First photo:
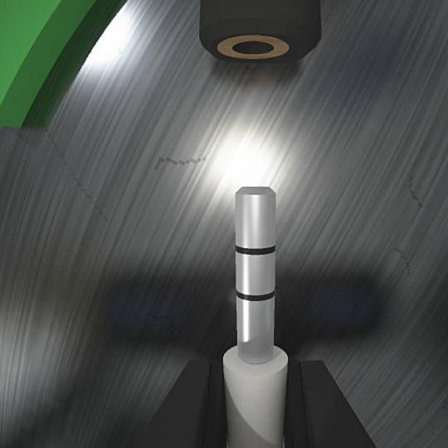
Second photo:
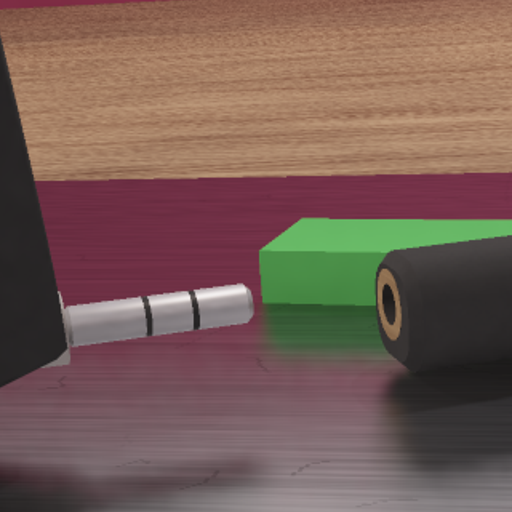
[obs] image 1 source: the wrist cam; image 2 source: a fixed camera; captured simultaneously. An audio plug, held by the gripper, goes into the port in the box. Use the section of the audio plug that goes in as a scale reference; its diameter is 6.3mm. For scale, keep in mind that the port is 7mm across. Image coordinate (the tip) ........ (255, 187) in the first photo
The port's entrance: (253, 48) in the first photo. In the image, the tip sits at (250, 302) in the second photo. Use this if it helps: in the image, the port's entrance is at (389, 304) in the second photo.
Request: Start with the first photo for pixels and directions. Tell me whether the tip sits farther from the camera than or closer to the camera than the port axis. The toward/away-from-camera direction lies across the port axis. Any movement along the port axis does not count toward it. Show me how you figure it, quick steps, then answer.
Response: The first photo: tip at (255, 187), port at (253, 48)
The second photo: tip at (250, 302), port at (389, 304)
Let g be the gap along the axis, d the offset away from the first photo's camera, and s the offset to the right in the first photo
s ≈ 0.4 mm
In the first photo it looks 21.0 mm out along the axis: 0.94 g + 0.34 d = 21.0
In the second photo it looks -3.3 mm across the axis (down is positive): 0.97 d + 0.26 s = -3.3
Solving: g = 23.6 mm, d = -3.5 mm
Answer: closer
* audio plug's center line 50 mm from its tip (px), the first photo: (255, 436)
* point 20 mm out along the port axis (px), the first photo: (253, 164)
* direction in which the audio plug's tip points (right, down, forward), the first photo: [0.00, -0.98, -0.20]
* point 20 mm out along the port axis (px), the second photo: (272, 320)
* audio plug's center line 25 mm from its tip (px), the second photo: (95, 323)
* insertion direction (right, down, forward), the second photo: [0.95, -0.14, 0.26]
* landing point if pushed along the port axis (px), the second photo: (388, 284)
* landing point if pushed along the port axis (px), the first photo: (255, 40)
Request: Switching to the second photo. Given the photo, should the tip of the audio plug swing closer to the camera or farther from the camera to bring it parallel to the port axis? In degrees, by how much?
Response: 0°
